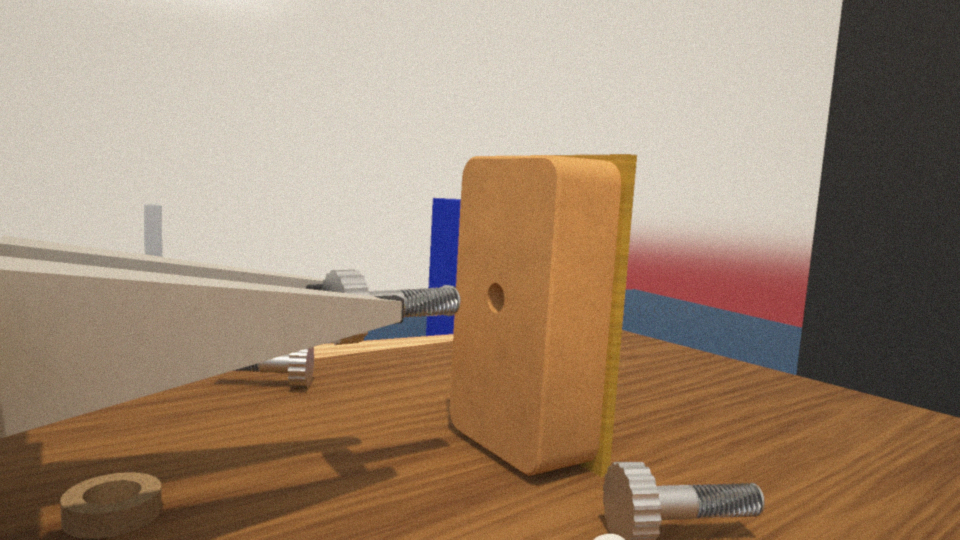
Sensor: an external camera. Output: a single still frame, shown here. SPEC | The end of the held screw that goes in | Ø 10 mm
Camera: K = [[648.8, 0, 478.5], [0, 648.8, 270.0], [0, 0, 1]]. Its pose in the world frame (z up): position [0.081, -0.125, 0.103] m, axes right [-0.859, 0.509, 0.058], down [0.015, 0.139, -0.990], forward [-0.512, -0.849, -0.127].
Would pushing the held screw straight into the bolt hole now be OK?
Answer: Yes. It's lined up and straight, so push it straight in.
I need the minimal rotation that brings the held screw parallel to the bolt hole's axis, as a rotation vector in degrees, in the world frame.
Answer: [0, 0, 0]
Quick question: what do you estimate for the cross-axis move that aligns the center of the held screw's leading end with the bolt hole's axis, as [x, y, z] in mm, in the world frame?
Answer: [0.0, 0.0, 0.2]
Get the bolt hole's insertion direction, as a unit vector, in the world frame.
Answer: [-1.00, -0.05, 0.00]
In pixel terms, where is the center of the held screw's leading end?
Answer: [454, 300]
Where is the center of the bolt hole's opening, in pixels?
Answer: [495, 297]
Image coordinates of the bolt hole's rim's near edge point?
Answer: [504, 297]
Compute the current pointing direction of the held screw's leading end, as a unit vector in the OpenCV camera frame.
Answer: [0.83, -0.02, 0.55]
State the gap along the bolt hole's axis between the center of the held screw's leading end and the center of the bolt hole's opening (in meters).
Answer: 0.0182
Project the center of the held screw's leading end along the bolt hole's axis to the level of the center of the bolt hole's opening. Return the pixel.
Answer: [495, 298]
